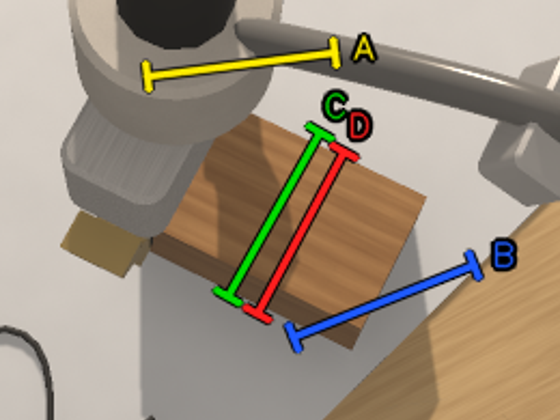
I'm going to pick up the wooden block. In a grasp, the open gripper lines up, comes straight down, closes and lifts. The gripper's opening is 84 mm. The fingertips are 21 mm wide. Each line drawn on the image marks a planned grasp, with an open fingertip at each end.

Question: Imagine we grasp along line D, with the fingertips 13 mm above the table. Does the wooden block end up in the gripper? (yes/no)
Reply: yes
